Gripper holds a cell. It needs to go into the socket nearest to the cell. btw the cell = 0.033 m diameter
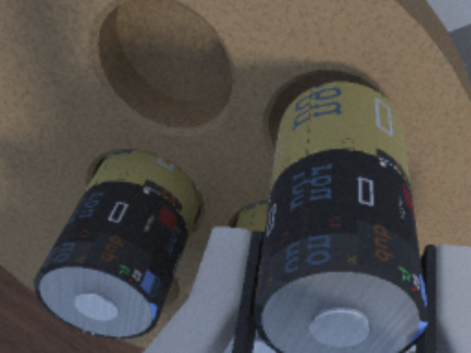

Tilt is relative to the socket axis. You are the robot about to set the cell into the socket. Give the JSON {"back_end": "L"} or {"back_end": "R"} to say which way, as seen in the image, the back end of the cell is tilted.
{"back_end": "R"}
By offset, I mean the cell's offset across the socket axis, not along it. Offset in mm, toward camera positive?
5.2 mm
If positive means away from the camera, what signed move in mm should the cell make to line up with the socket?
+5.2 mm
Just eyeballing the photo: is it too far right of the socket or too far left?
It's too far right.
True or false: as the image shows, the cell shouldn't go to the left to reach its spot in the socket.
False
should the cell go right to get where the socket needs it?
no
